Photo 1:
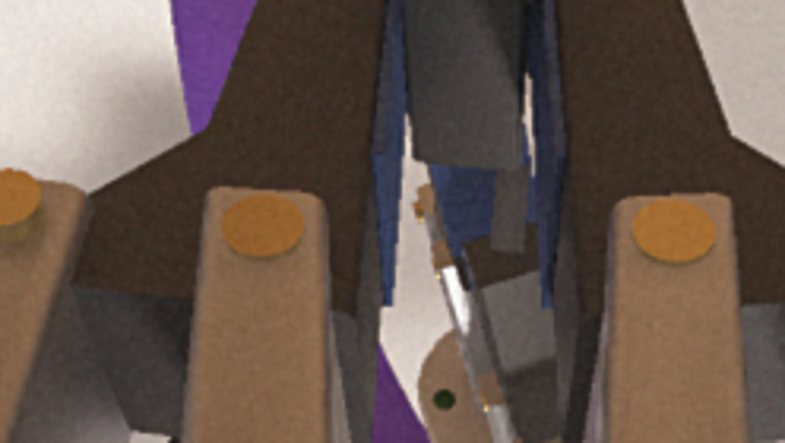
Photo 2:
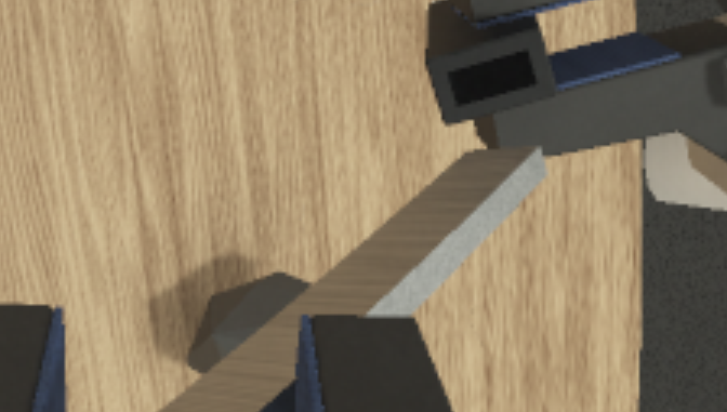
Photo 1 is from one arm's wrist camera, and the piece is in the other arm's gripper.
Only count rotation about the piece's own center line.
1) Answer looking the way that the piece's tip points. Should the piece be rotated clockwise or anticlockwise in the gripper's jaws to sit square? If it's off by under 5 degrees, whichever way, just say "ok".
clockwise
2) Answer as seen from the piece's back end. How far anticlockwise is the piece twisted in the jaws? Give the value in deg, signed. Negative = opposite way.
27
